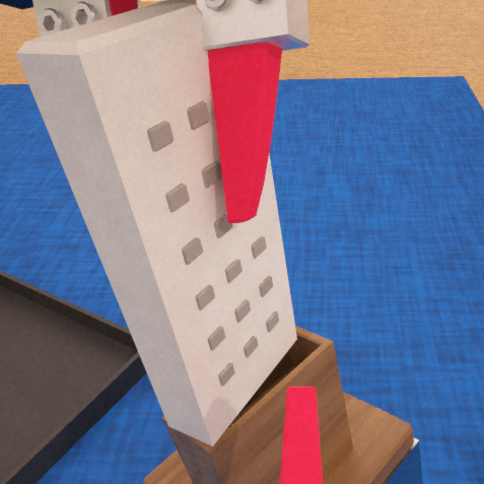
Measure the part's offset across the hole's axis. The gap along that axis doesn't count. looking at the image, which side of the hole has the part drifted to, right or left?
left

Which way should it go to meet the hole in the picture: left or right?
Right

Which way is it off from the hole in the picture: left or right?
Left

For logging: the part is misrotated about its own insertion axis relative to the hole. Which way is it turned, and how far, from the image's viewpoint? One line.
counterclockwise 12 degrees

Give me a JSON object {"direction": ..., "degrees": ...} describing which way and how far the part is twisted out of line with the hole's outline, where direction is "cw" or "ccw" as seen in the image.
{"direction": "ccw", "degrees": 12}

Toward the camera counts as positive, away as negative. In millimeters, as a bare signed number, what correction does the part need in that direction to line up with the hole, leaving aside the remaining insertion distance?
-1

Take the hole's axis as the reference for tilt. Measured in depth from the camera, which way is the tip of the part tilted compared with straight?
Away from the camera

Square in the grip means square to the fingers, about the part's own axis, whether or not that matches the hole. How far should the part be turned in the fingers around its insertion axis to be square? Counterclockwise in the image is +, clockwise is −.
13°

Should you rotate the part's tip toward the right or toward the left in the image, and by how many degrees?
Toward the right, 3°

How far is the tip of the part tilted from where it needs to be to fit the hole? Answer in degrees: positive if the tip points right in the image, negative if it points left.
-3°
